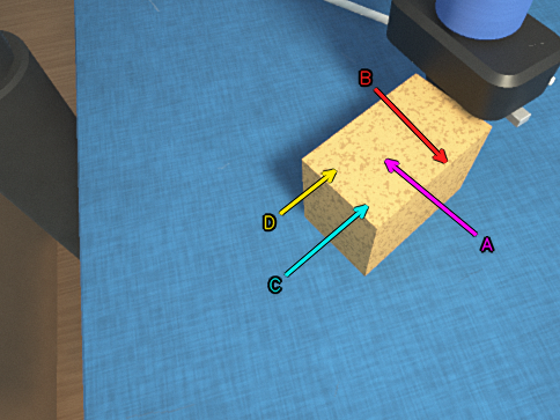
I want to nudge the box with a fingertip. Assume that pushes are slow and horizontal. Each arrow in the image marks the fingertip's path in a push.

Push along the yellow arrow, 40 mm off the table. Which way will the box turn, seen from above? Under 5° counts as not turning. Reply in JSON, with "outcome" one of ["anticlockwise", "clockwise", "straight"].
{"outcome": "clockwise"}
